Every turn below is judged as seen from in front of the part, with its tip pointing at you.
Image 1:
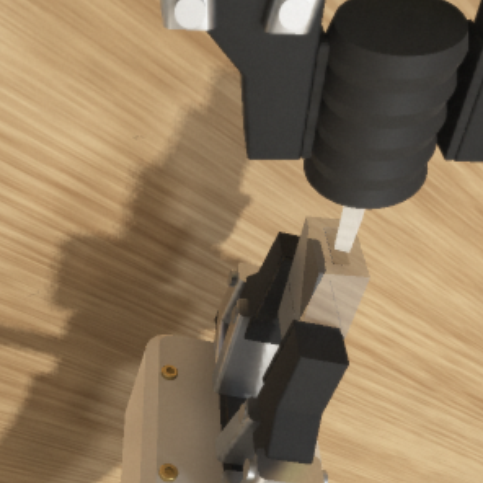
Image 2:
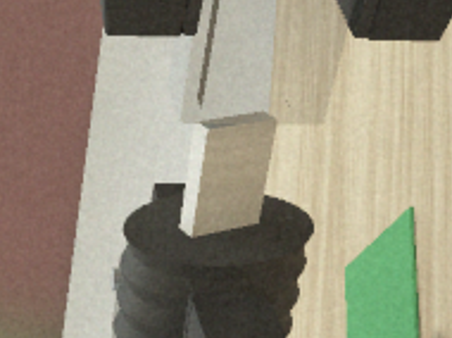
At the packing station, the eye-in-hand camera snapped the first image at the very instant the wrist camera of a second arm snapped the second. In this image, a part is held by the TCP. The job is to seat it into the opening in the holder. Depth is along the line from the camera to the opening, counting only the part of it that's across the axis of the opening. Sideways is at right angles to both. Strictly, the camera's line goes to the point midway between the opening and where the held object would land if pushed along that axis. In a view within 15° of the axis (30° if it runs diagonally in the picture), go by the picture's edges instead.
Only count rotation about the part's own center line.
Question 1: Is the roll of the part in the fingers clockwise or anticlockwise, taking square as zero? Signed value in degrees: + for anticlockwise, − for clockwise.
22.8

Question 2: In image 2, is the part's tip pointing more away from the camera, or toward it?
toward

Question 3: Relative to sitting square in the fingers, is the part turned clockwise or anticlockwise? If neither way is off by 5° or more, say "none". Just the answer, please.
anticlockwise

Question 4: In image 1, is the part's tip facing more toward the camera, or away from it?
away
